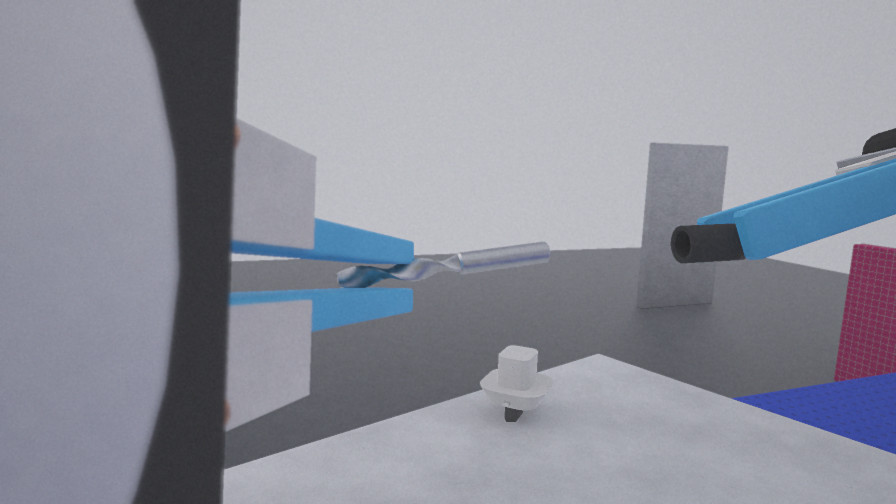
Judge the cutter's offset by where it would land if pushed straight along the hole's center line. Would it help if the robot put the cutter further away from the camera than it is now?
No
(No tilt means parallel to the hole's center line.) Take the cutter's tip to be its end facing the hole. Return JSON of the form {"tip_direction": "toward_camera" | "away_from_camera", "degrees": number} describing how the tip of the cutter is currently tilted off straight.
{"tip_direction": "away_from_camera", "degrees": 4.9}
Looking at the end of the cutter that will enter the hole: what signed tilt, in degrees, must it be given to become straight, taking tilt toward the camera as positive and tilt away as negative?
4.9°
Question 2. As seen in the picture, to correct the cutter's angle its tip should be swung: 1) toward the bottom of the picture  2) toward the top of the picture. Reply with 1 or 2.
1
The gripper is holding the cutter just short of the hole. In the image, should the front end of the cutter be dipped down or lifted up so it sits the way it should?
down
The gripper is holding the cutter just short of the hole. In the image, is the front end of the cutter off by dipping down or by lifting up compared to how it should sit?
up
